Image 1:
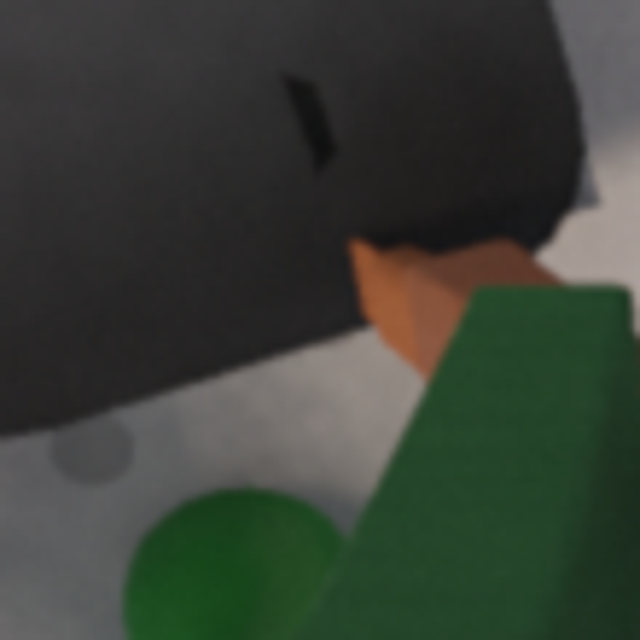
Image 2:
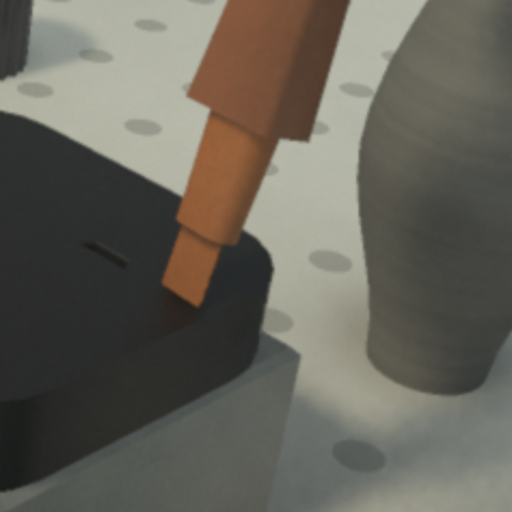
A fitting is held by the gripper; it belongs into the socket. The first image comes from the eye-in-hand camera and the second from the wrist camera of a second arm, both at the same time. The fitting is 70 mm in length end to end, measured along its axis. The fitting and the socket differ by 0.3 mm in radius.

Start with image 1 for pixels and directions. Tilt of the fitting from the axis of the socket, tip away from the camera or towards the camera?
Away
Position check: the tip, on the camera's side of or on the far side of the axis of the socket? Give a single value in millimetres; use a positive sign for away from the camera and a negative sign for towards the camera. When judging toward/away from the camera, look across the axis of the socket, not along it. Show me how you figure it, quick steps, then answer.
Image 1: tip at x=364, y=275, socket at x=314, y=122
Image 2: tip at x=182, y=295, socket at x=106, y=252
Let g be the gap along the axis, d the offset away from image 1's camera, and s the offset to the right in image 1
s ≈ 0.9 mm
In image 1 it looks 10.8 mm out along the axis: 0.25 g + 0.97 d - 0.01 s = 10.8
In image 2 it looks -3.2 mm out along the axis: 0.88 g - 0.34 d + 0.34 s = -3.2
Solving: g = 0.3 mm, d = 11.1 mm
Final answer: 11.1
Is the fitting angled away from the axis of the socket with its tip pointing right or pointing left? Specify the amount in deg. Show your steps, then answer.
Tip at x=364, y=275
10 mm back along its center line: x=418, y=308
If it were straight, that would be at x=376, y=324
The difference has a component of 44.4 px right
At about 15.87 px/mm, that's 44.4 / 15.87 = 2.8 mm
Its back end leans asin(2.8 / 10) = 16° that way, so its tip points left
Final answer: 16° left
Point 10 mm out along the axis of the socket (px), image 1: x=323, y=162
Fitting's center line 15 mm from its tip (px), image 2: x=231, y=160
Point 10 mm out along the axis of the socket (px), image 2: x=119, y=169
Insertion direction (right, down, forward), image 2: [-0.09, 0.87, 0.49]
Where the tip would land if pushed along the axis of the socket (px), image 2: x=182, y=298
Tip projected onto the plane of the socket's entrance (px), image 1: x=364, y=274
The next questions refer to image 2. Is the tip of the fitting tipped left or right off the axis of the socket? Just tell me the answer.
Left
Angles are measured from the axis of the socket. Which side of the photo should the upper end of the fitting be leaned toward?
The left.
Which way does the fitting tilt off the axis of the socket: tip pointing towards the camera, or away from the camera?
Towards
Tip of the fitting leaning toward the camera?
Yes
